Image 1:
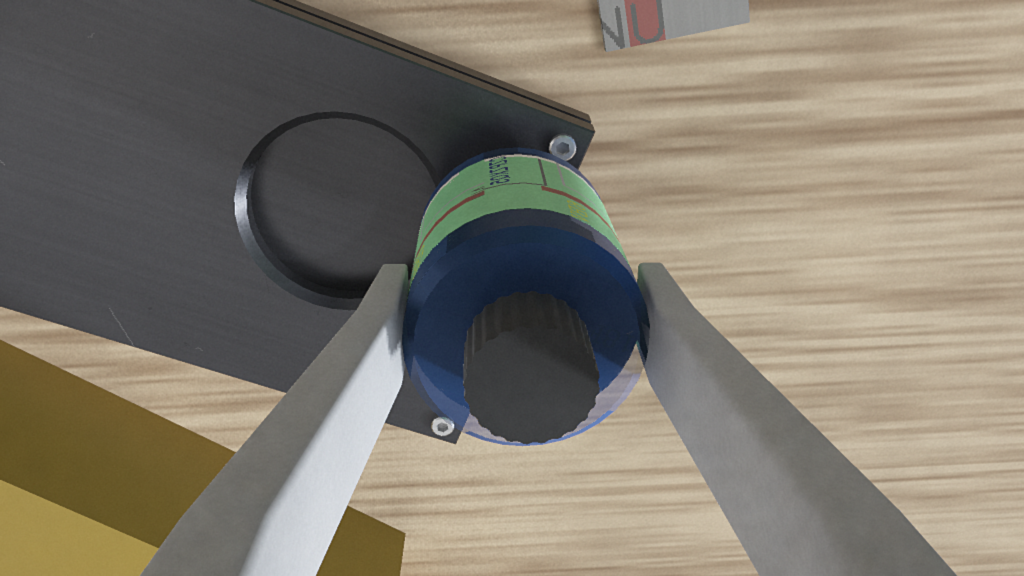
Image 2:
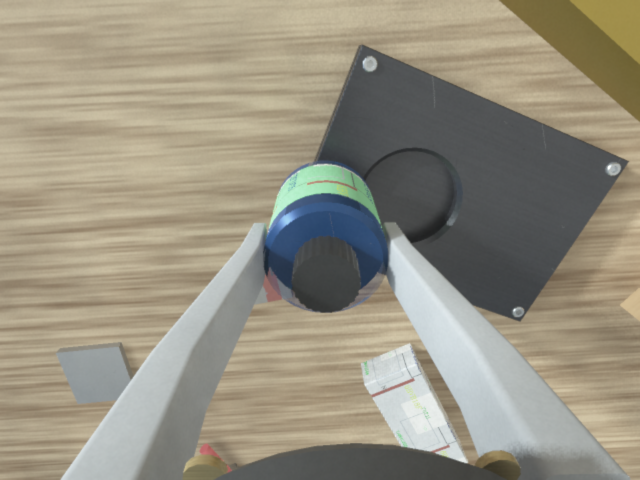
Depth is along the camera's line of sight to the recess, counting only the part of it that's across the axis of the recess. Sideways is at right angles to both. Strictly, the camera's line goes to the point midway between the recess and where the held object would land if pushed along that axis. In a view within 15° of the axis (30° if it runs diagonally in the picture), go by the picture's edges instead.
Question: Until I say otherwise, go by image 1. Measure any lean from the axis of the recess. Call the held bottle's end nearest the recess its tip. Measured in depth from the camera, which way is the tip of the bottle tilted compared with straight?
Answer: Away from the camera
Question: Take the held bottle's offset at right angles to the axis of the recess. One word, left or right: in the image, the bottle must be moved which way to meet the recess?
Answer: left
